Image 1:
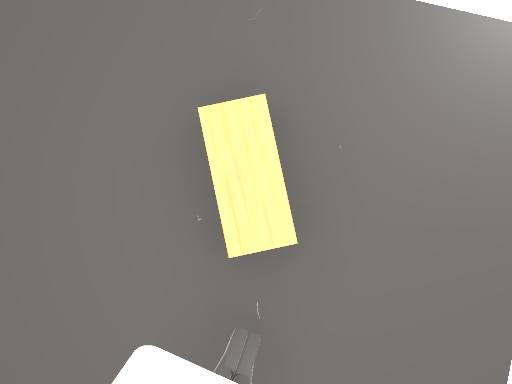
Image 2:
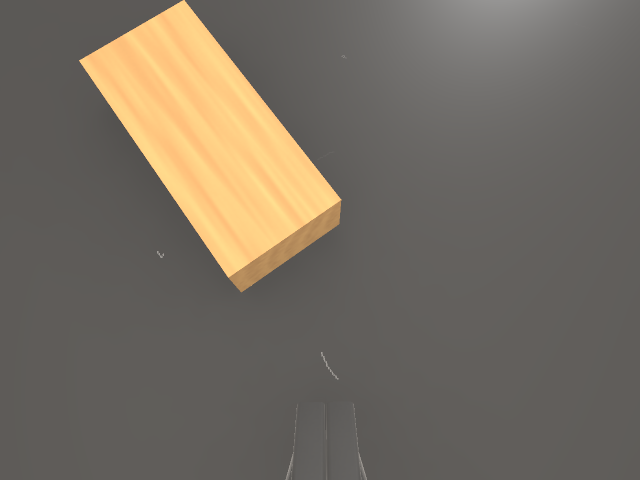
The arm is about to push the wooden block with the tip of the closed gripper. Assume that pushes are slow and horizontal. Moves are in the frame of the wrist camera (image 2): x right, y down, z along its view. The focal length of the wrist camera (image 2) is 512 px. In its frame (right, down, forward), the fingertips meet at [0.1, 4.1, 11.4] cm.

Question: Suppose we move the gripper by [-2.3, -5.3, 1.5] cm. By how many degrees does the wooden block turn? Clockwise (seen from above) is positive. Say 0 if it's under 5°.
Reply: 0

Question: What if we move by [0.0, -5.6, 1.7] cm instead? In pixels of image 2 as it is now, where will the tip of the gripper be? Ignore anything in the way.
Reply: [324, 184]
